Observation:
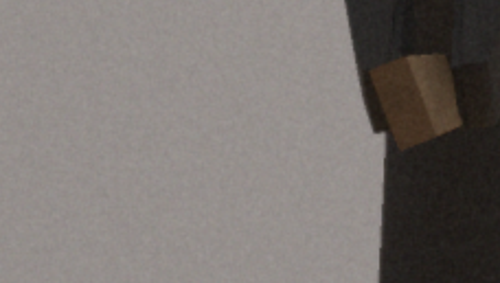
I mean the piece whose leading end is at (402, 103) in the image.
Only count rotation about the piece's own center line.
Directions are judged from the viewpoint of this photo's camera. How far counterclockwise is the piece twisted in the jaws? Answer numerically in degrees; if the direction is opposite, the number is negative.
18
